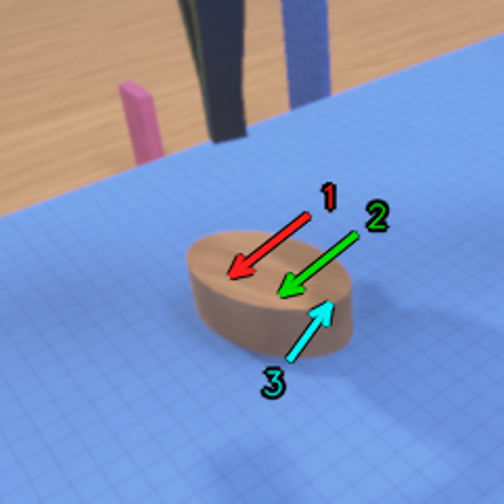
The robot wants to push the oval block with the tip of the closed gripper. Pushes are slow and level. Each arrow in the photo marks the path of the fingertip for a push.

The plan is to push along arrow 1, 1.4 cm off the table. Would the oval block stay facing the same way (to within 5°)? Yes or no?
No
